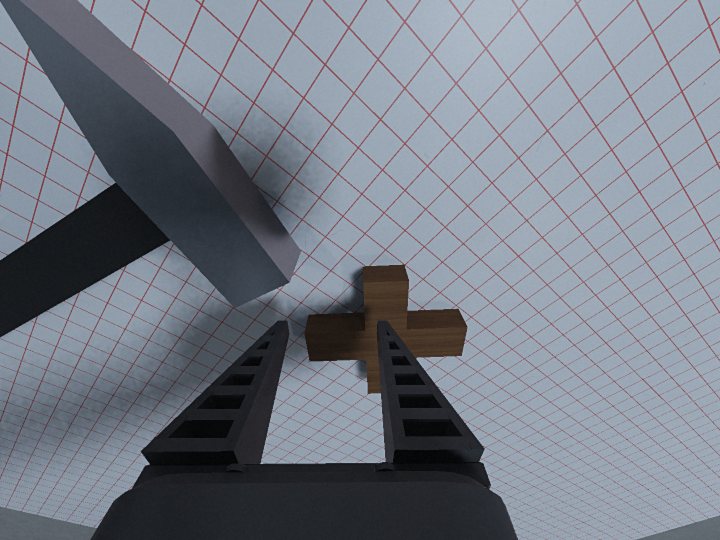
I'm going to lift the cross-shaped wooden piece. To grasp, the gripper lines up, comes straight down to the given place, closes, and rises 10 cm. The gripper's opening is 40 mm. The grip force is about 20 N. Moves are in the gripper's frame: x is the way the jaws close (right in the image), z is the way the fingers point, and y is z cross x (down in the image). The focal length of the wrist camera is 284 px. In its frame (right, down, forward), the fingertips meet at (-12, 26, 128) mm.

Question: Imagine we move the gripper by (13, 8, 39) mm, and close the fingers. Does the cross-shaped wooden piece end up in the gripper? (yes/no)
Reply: no
